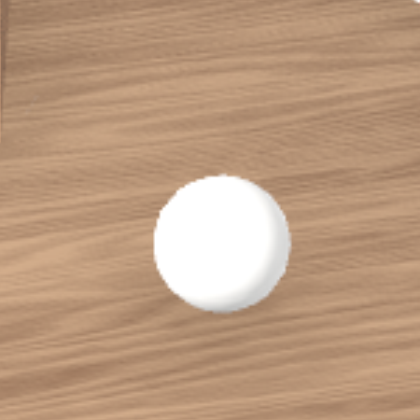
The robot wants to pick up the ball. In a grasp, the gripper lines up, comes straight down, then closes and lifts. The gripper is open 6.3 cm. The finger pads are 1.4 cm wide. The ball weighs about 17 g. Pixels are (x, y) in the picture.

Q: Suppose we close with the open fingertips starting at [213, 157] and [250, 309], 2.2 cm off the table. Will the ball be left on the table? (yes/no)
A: no
